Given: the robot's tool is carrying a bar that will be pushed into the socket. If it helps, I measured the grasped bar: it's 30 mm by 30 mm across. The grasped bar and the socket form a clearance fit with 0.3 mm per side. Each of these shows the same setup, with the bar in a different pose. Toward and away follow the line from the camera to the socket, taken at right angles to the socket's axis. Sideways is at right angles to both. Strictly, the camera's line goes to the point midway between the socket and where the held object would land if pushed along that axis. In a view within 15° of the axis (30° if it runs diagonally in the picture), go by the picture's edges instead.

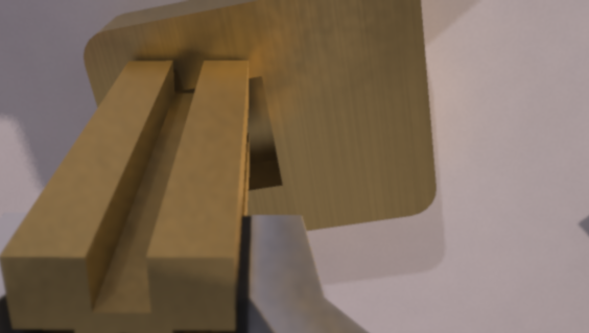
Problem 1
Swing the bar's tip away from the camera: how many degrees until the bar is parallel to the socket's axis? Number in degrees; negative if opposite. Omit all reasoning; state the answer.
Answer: -1
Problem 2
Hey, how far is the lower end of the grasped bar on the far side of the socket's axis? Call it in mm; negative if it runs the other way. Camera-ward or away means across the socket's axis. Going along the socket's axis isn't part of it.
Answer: -4.4
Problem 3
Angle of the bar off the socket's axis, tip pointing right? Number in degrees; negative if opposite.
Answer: -3
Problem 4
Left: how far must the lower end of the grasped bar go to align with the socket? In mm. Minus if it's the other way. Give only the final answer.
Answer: -8.4
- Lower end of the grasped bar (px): [191, 118]
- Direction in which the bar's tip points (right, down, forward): [0.03, -0.48, 0.88]
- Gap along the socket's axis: 2.0 mm

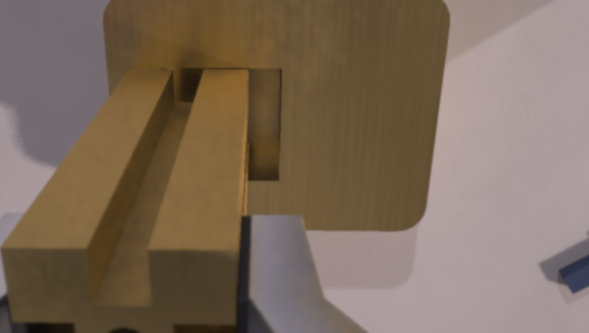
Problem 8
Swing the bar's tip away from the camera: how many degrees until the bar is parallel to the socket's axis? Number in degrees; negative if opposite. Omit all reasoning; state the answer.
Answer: -1
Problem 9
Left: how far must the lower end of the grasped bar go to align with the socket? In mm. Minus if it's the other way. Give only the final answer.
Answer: -8.1
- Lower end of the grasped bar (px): [190, 126]
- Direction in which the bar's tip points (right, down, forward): [0.03, -0.45, 0.89]
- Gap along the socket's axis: 0.5 mm

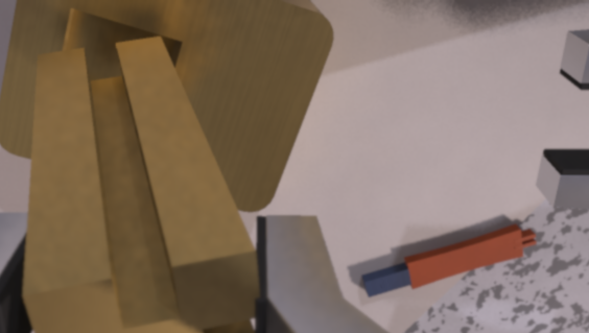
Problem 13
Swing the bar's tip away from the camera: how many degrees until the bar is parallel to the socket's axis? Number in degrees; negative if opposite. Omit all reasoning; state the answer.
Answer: 0
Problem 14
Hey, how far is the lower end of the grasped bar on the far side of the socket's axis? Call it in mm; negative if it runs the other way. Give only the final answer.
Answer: 0.2
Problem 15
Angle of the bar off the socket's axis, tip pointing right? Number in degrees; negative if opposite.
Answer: -6
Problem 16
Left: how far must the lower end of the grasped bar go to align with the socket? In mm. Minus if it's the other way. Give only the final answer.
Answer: 0.0
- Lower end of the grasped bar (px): [111, 103]
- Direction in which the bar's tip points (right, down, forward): [-0.21, -0.52, 0.83]
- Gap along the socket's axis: 20.2 mm

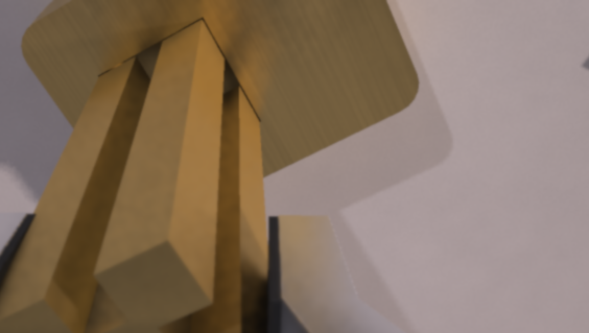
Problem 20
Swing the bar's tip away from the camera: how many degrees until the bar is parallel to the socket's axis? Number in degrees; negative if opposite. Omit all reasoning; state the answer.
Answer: 0
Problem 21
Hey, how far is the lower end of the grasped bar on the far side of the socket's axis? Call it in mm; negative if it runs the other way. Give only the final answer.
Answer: 0.1
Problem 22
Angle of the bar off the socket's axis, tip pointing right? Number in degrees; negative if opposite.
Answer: 0
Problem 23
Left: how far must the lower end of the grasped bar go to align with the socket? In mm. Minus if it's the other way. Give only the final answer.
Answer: -0.1
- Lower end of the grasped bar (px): [180, 99]
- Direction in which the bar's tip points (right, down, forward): [0.00, -0.54, 0.84]
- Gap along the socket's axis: 0.2 mm

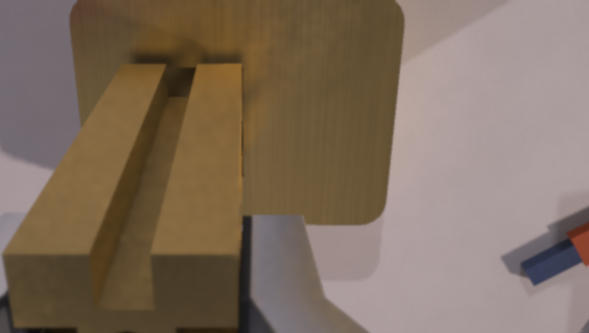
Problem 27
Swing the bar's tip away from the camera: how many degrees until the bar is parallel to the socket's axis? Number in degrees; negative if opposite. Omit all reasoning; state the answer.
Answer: -1
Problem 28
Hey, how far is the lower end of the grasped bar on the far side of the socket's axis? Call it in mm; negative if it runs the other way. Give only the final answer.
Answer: -2.6
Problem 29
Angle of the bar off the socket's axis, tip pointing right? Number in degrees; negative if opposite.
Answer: -1
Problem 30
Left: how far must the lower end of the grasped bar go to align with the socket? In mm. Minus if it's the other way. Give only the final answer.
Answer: -0.8
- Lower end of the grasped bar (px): [184, 121]
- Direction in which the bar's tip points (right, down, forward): [0.01, -0.47, 0.88]
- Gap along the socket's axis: 6.5 mm

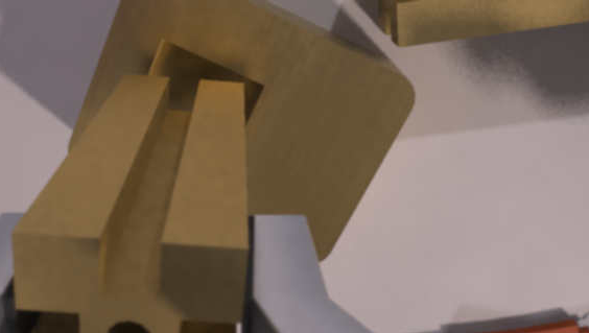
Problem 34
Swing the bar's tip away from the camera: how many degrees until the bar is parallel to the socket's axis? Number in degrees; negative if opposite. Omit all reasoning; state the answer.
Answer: -1
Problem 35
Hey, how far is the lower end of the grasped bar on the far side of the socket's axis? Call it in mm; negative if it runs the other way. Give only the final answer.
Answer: 2.3
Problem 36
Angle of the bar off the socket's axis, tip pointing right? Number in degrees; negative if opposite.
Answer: 0
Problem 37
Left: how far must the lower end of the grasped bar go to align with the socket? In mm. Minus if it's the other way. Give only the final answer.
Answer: -1.1
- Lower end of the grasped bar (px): [182, 135]
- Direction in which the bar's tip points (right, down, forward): [0.00, -0.42, 0.91]
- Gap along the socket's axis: 16.1 mm

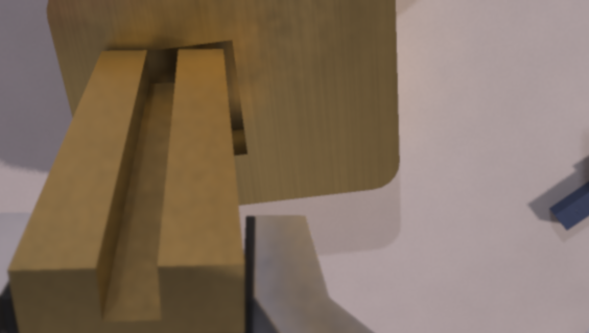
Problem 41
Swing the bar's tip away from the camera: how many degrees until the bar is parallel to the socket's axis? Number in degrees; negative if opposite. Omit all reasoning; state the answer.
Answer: 1
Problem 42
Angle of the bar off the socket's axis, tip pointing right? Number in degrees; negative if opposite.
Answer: -3
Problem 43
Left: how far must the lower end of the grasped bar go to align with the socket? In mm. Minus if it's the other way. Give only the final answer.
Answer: -3.9
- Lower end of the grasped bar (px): [166, 108]
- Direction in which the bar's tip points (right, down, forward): [-0.05, -0.51, 0.86]
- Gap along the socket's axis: 1.6 mm

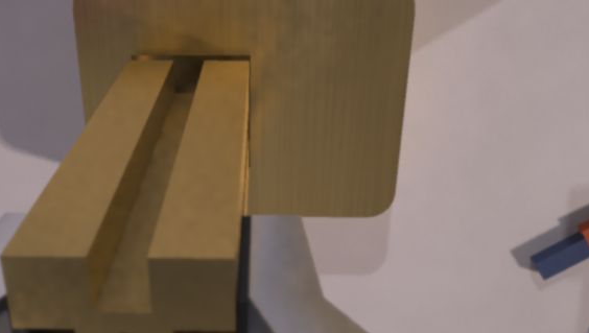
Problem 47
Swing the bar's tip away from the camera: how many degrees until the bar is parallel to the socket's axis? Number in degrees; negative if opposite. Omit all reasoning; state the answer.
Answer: 0
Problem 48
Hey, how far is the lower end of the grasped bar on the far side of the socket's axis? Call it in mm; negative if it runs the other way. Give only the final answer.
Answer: 0.0
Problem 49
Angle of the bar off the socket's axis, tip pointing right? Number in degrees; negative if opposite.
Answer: 0
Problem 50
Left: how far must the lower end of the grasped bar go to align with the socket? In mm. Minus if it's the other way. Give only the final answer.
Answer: 0.0
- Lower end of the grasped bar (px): [191, 118]
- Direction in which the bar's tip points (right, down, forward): [0.03, -0.48, 0.88]
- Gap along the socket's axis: 4.3 mm
